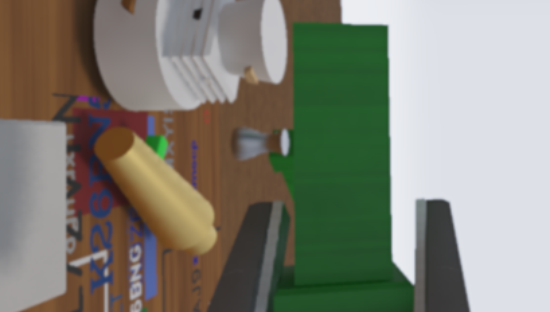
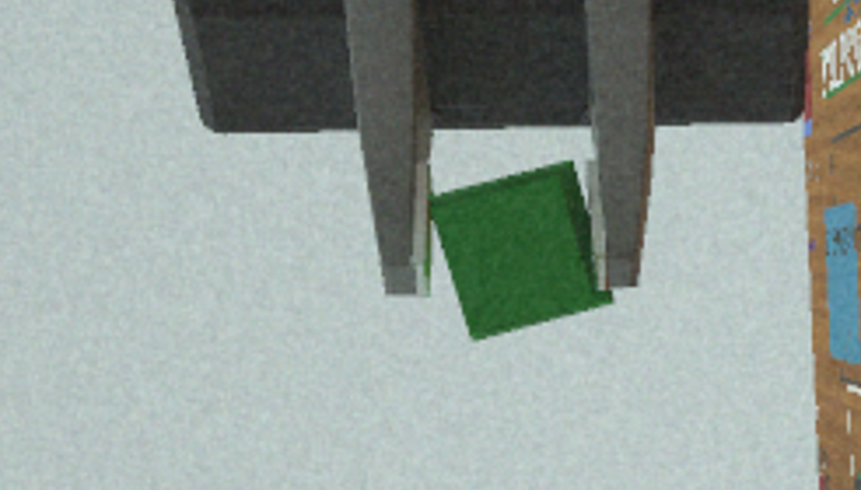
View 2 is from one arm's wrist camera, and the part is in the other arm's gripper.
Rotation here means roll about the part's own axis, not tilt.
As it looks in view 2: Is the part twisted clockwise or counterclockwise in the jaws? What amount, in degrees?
13° counterclockwise
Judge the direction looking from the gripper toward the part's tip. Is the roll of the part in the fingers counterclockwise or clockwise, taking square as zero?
Clockwise
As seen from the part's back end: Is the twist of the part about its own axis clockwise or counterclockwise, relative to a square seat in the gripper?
Clockwise
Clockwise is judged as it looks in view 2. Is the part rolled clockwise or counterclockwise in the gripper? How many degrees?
13° counterclockwise
